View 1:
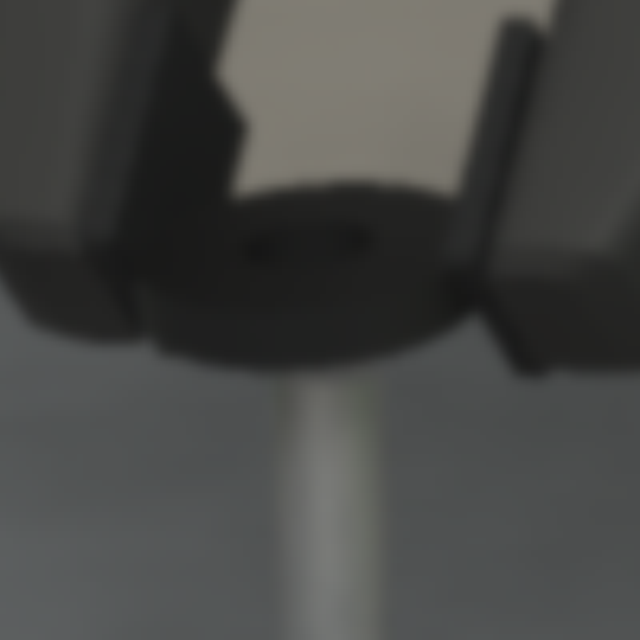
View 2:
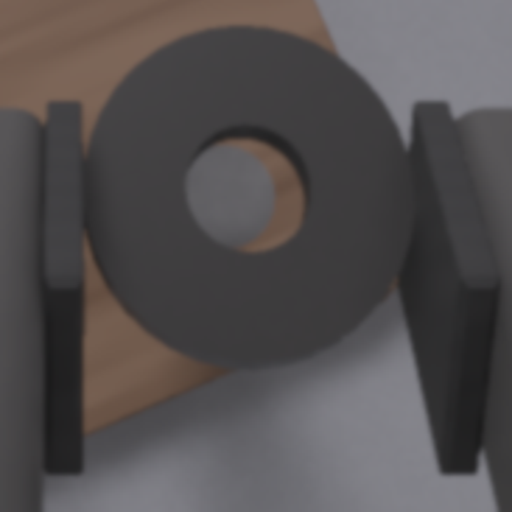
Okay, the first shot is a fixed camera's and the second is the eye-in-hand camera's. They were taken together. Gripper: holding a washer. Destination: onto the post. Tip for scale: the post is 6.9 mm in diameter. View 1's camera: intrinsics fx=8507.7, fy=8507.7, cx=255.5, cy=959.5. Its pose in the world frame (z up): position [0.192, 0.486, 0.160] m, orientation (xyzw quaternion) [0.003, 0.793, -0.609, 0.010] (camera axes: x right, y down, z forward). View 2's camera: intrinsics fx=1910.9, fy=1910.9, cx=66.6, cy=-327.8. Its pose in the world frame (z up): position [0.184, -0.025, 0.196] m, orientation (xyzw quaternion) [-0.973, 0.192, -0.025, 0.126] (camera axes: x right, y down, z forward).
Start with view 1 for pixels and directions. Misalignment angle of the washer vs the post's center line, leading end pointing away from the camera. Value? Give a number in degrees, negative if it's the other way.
+11
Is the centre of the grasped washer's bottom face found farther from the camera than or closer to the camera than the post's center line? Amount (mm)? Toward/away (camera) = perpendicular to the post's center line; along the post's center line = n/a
0 mm
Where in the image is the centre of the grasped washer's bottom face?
(315,307)
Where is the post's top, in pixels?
(328,374)
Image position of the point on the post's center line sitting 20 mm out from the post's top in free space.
(322,52)
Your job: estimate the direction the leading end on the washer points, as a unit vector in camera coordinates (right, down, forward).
[0.11, 0.89, 0.43]
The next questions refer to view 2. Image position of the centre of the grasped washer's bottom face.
(242,200)
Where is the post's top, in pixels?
(225,196)
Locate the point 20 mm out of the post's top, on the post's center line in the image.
(252,200)
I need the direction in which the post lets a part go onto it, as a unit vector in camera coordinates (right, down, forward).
[0.00, 0.26, 0.97]
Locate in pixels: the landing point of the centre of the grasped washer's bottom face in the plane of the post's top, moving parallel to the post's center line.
(237,199)
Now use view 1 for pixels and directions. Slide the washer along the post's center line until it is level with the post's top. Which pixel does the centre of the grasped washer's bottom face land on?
(316,373)
